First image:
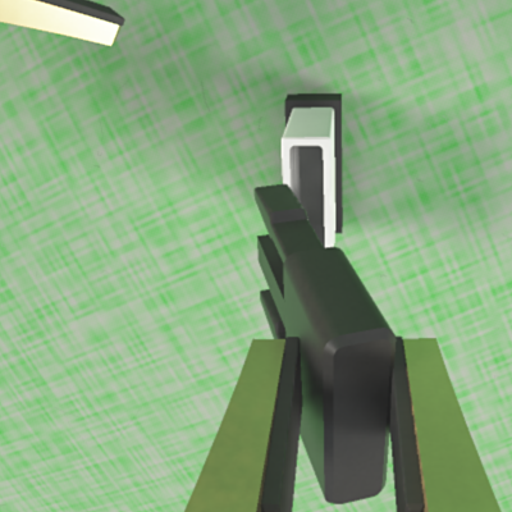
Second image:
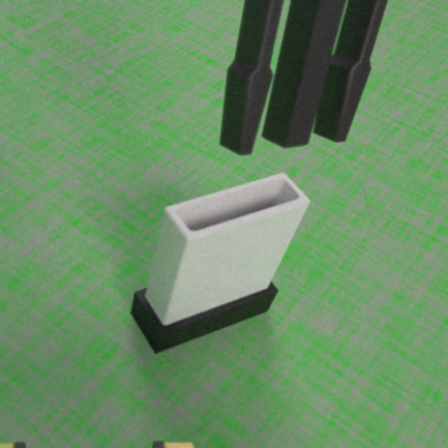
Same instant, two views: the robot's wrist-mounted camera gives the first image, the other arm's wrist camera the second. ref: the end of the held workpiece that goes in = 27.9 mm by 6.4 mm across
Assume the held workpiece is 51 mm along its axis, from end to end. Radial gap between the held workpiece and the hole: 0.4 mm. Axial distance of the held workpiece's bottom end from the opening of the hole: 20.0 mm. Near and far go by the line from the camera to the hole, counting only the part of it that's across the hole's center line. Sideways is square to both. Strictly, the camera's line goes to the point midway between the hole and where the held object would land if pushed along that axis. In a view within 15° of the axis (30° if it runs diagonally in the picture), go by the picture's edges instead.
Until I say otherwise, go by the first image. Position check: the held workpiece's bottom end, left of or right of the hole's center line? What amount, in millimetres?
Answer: left, 5 mm

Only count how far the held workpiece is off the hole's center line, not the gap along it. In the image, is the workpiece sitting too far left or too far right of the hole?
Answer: Left

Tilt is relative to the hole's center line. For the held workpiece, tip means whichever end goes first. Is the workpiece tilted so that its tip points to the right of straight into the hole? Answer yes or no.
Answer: no

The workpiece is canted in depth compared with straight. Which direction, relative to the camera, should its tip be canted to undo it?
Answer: Away from the camera

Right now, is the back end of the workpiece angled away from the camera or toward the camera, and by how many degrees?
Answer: Away from the camera, 4 degrees

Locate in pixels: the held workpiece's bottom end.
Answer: [273, 245]

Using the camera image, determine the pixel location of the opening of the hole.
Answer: [307, 209]

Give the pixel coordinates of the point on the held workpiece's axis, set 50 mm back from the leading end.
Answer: [357, 425]

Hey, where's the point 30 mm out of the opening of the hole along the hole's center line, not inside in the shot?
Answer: [298, 267]

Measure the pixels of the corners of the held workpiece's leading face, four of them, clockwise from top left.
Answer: [253, 187], [288, 183], [291, 297], [260, 302]

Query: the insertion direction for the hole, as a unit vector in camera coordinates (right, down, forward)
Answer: [0.00, -0.29, 0.96]

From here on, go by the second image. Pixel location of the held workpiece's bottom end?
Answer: [283, 142]

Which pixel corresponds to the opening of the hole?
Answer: [239, 203]

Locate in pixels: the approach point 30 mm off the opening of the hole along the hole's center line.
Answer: [285, 77]

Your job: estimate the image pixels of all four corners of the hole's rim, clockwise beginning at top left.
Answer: [173, 209], [282, 177], [302, 197], [190, 232]

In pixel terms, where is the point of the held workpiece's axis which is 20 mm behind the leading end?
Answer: [312, 21]

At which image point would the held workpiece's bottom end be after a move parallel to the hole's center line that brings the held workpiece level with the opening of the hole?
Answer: [252, 220]

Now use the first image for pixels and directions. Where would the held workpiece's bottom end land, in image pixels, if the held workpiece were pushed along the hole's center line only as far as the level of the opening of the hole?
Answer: [282, 209]

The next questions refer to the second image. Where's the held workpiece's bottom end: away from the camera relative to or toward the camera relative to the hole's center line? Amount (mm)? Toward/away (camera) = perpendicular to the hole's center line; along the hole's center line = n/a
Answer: toward, 4 mm

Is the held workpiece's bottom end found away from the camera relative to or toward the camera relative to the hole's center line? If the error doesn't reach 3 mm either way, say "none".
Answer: toward
